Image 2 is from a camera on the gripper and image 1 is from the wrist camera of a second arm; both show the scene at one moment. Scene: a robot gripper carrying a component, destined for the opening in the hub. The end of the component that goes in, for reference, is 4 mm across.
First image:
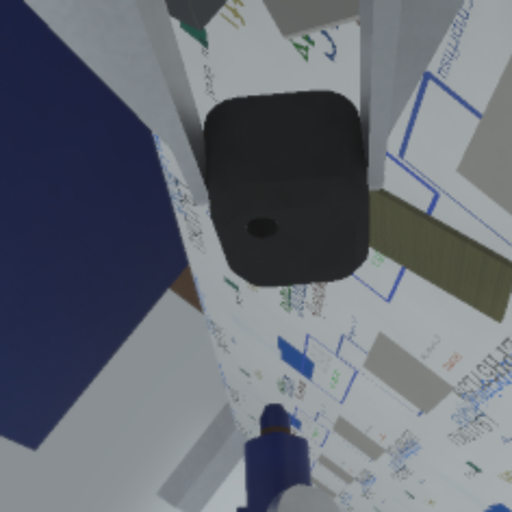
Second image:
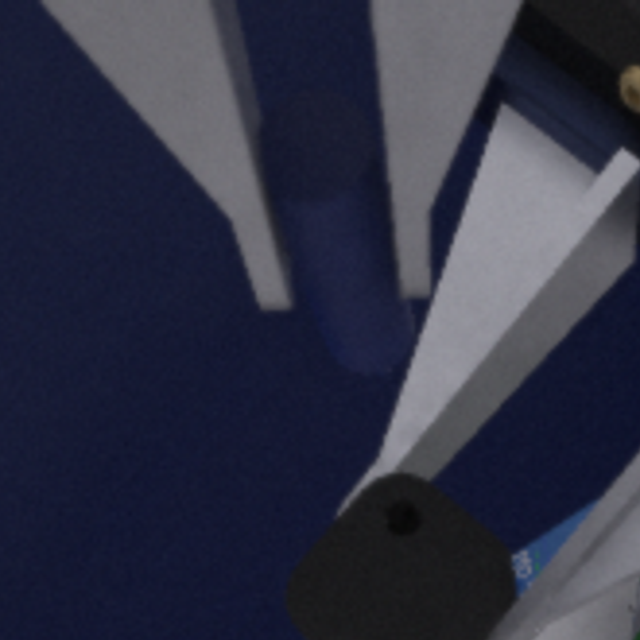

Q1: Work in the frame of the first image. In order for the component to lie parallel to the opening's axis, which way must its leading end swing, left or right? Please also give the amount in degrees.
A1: Left, 1 deg

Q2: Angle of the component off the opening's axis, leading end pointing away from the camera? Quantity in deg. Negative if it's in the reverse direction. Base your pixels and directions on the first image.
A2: 1

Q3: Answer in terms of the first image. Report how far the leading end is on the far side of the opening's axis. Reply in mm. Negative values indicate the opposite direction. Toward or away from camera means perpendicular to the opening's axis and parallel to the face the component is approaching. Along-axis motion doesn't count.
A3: -3.5

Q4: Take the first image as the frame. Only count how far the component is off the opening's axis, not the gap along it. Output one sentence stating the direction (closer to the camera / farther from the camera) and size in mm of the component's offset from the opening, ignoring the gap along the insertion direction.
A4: The component is 3.5 mm closer to the camera.
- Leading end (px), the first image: (274, 406)
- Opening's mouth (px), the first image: (262, 228)
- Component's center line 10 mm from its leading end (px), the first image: (278, 480)
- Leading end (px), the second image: (380, 363)
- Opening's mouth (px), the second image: (402, 517)
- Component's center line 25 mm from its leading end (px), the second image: (318, 164)
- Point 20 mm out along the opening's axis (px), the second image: (372, 435)
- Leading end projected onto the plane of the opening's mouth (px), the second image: (420, 494)
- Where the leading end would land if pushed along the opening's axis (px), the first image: (257, 212)

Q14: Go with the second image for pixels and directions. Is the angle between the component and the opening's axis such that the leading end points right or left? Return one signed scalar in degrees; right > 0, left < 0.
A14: 0
